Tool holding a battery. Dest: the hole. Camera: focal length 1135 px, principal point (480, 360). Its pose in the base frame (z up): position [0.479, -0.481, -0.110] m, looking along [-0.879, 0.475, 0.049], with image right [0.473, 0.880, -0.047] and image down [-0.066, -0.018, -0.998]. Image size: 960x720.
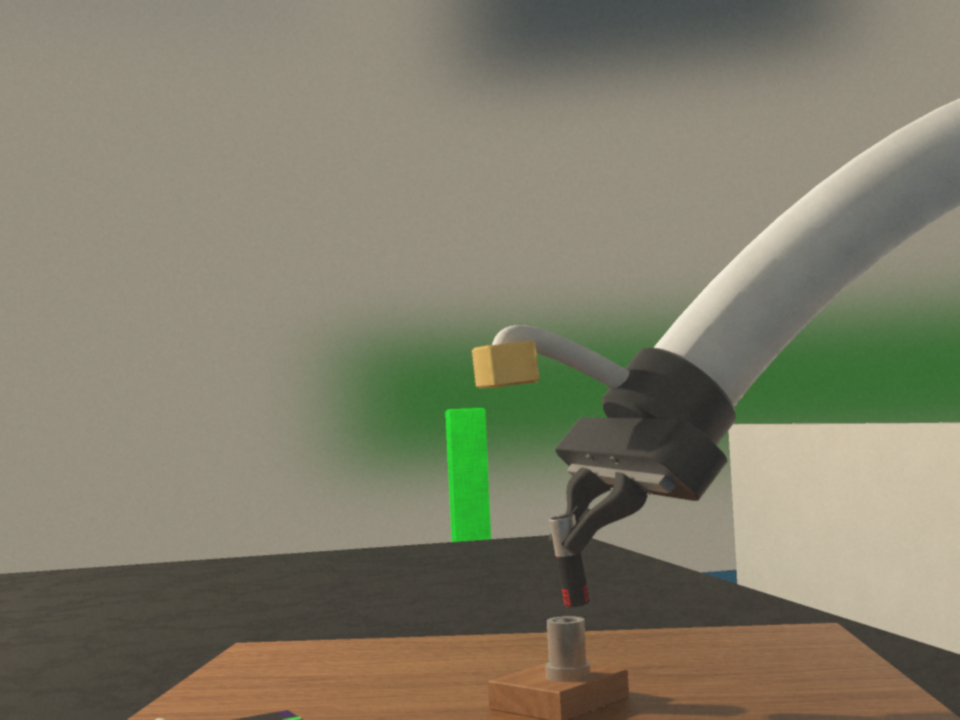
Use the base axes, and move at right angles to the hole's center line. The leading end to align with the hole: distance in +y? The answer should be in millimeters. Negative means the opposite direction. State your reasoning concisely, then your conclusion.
Move right ≈ -7.1 mm, along [0.54, 0.84, 0.00]
Move away from the camera ≈ 9.6 mm, along [-0.84, 0.54, 0.00]
y: -7.1 × 0.84 + 9.6 × 0.54 = -0.8 mm
Final answer: -0.8

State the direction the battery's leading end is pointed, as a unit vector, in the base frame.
[0.01, 0.14, -0.99]

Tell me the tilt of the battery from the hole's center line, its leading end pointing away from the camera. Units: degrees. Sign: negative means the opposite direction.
4

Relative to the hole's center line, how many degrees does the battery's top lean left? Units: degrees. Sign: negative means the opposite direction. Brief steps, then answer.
Leading end at (577, 604)
50 mm back along its center line: (561, 516)
If it were straight, that would be at (572, 514)
The difference has a component of 11.1 px left
At about 1.78 px/mm, that's 11.1 / 1.78 = 6.2 mm
Its top leans asin(6.2 / 50) = 7° that way, so its leading end points right
Final answer: 7

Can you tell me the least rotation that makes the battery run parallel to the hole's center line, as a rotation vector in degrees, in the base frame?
[-8, 0, 0]

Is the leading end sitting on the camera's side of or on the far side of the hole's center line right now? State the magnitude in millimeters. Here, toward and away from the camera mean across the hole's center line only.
Can't tell exactly from this view: somewhere between 18.0 mm to the camera's side and 5.0 mm to the camera's side. A closer look or another angle would help.
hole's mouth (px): (565, 619)
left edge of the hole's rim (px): (552, 620)
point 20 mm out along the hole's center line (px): (563, 584)
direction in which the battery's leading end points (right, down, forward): [0.18, 0.98, 0.01]
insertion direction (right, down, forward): [0.05, 1.00, -0.05]
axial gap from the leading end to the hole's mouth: 10.3 mm
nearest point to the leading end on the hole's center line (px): (564, 601)
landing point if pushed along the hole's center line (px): (578, 622)
